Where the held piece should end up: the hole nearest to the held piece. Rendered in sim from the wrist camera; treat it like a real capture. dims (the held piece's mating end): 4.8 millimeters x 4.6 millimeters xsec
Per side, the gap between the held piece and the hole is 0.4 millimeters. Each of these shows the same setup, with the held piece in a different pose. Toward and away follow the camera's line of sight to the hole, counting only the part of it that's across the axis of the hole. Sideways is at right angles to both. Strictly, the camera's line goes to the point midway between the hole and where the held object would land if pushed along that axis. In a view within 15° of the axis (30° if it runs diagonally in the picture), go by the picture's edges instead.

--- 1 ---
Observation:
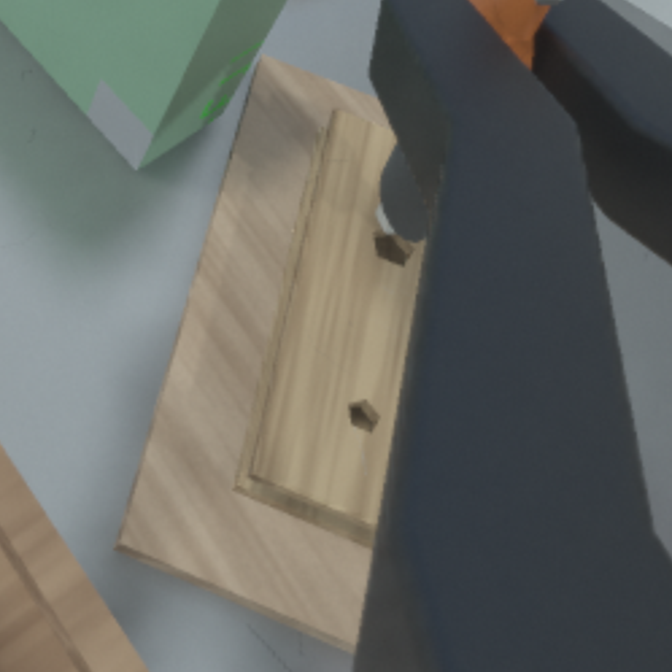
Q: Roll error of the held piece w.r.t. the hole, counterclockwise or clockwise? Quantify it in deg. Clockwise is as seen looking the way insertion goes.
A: 15° counterclockwise

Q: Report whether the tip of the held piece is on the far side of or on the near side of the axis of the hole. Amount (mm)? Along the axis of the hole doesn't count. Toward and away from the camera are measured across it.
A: 2.4 mm to the far side

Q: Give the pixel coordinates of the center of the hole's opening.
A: [392, 246]

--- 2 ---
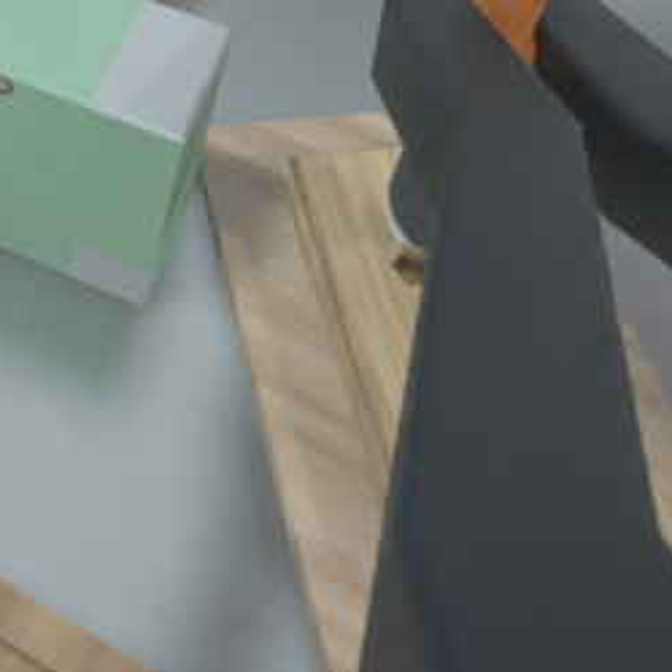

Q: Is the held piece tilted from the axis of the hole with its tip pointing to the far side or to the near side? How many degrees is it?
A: 1° to the near side

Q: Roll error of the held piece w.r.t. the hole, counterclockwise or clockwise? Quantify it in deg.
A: 6° clockwise

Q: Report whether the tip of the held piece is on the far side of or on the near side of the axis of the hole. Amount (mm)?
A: 3.1 mm to the far side

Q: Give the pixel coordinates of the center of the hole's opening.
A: [414, 268]

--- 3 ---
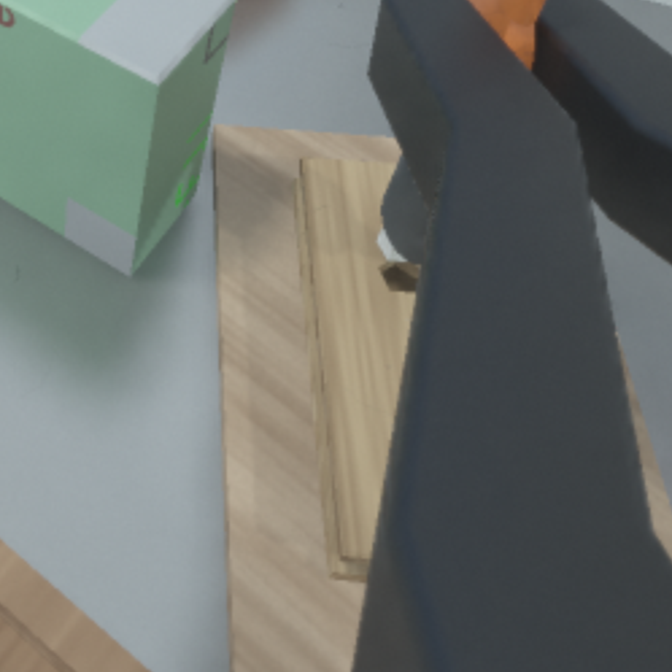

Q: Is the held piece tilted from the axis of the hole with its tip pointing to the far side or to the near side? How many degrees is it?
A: 3° to the near side

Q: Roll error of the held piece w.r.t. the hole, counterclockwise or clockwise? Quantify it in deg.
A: 0°

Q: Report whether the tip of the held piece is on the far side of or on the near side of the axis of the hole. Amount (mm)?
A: 2.1 mm to the far side

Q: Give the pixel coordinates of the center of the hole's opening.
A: [401, 275]

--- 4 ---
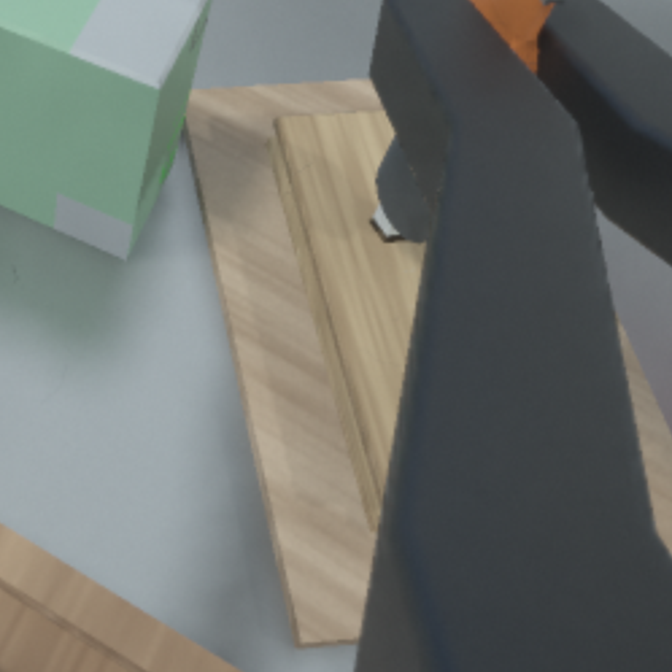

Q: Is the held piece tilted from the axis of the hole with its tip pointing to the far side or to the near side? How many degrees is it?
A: 0°

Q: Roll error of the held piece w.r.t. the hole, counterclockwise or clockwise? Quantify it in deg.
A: 0°

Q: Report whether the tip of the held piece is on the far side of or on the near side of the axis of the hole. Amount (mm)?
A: 0.1 mm to the far side

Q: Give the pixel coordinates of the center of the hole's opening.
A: [391, 225]

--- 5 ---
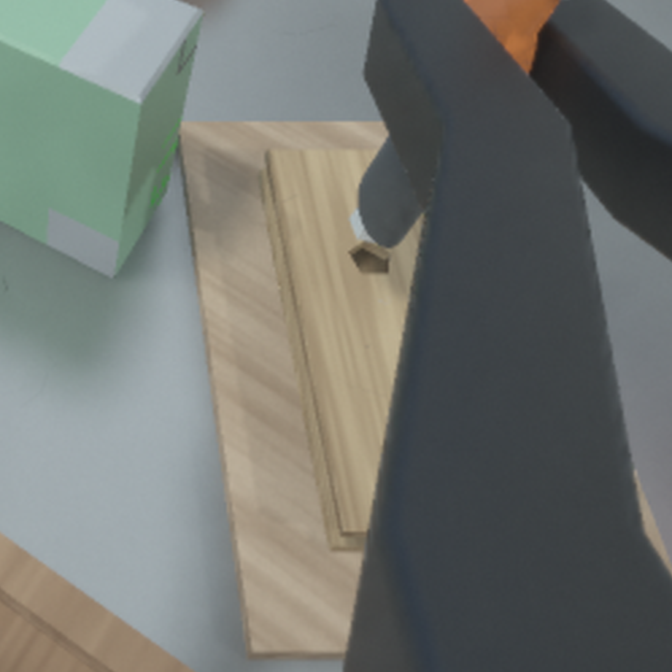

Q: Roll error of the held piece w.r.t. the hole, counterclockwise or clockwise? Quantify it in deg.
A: 11° clockwise

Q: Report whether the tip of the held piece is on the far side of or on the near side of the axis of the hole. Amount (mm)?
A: 1.5 mm to the near side

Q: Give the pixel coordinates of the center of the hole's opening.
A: [370, 258]

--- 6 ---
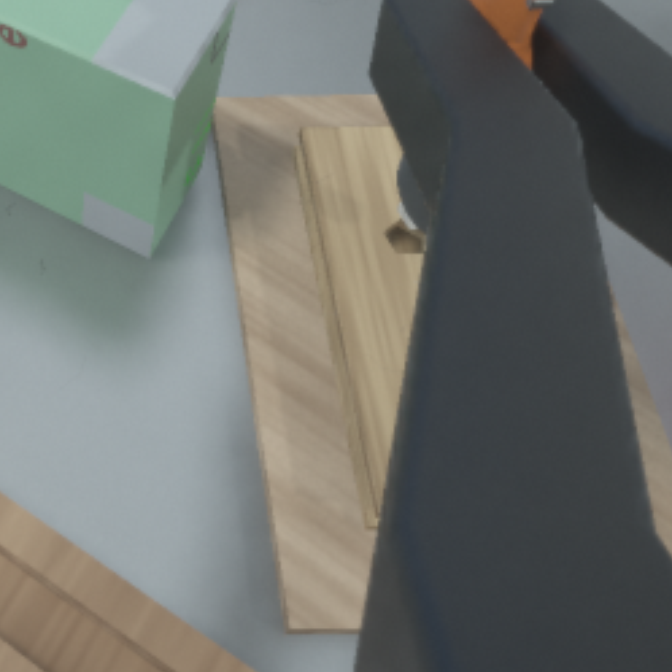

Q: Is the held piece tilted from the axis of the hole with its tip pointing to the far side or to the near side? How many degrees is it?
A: 3° to the far side

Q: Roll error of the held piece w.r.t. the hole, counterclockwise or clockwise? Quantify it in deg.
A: 2° counterclockwise

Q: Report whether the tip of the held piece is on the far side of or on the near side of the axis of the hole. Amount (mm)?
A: 0.1 mm to the near side

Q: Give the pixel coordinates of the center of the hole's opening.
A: [405, 237]

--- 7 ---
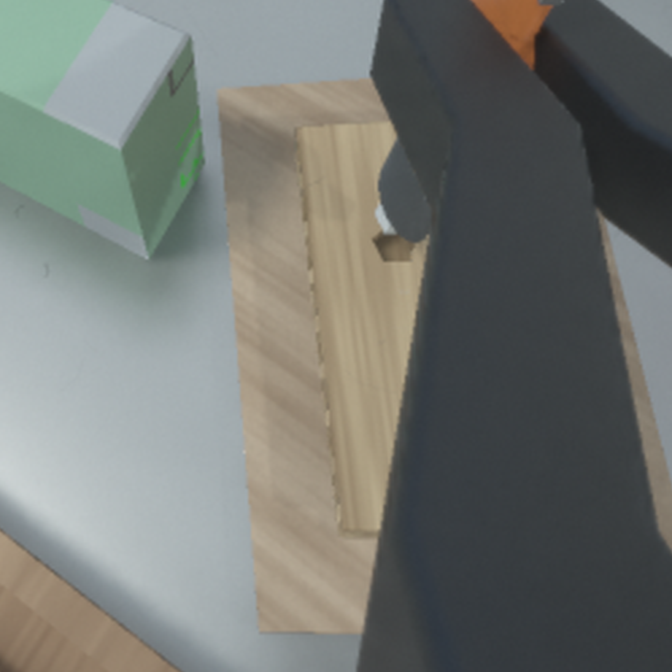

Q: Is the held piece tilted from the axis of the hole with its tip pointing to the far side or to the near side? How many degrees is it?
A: 13° to the near side

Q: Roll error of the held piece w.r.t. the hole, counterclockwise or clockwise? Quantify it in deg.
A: 1° counterclockwise

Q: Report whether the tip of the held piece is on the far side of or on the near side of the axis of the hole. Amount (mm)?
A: 0.9 mm to the far side

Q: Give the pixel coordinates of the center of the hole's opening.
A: [394, 244]

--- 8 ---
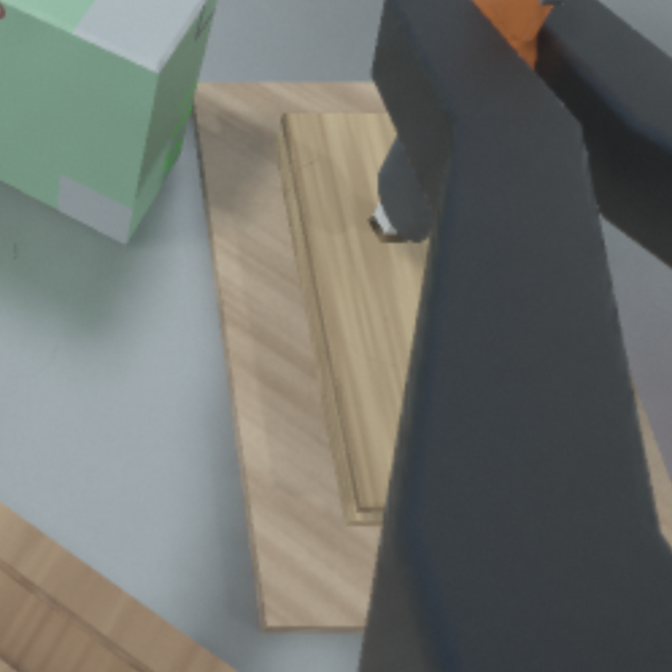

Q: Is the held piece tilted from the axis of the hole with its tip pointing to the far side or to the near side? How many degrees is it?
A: 0°

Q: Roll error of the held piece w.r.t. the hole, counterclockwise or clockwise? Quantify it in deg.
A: 0°

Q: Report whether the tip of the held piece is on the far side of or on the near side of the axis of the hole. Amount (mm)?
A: 0.0 mm

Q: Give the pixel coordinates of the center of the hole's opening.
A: [390, 226]
